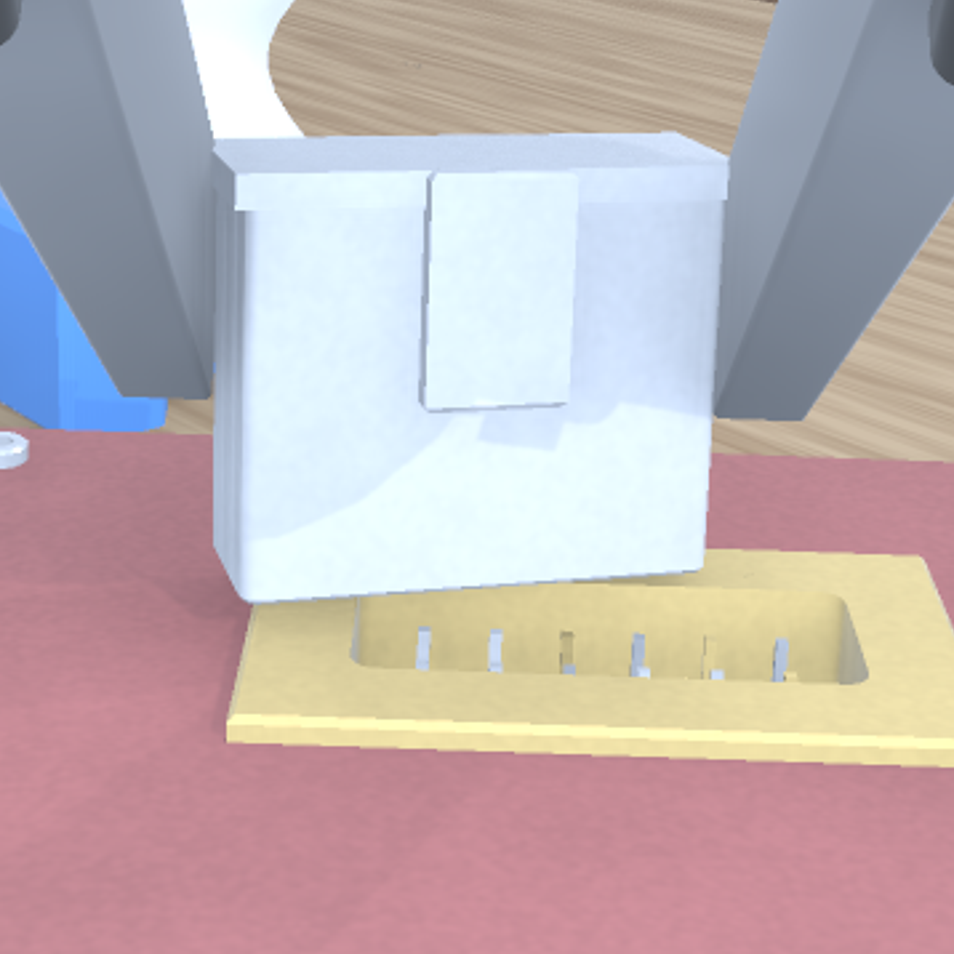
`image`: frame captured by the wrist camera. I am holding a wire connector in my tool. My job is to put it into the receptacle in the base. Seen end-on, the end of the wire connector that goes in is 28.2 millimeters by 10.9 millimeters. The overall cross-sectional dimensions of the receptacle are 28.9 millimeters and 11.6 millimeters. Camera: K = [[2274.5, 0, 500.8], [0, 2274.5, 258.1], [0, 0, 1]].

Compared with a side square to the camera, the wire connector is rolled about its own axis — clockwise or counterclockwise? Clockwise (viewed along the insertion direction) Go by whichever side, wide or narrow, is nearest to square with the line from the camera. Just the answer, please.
Counterclockwise
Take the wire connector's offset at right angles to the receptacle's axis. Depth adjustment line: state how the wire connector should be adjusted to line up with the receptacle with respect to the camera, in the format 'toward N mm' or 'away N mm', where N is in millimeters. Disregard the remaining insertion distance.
toward 6.6 mm
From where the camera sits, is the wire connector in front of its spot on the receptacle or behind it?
behind
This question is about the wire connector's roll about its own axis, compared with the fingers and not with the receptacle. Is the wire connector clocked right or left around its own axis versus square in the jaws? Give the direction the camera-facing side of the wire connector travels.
Right
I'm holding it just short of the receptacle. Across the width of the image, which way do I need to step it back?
To the right.
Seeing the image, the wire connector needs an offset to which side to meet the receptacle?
The right
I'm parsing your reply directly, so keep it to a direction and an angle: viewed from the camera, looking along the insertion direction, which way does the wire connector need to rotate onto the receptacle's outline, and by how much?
clockwise 16°
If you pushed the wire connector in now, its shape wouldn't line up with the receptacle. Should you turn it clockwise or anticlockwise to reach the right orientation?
Turn it clockwise.
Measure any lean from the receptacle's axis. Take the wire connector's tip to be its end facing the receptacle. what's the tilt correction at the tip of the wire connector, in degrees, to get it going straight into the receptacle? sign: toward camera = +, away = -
-5°
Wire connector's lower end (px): [457, 558]
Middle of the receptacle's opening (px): [606, 628]
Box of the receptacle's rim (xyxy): [348, 575, 873, 685]
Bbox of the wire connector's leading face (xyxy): [209, 514, 708, 607]
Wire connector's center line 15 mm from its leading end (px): [466, 316]
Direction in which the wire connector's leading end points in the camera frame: [-0.04, 0.98, 0.22]
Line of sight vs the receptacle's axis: 64°
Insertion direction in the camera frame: [-0.04, 0.95, 0.30]
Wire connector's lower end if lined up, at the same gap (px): [607, 614]
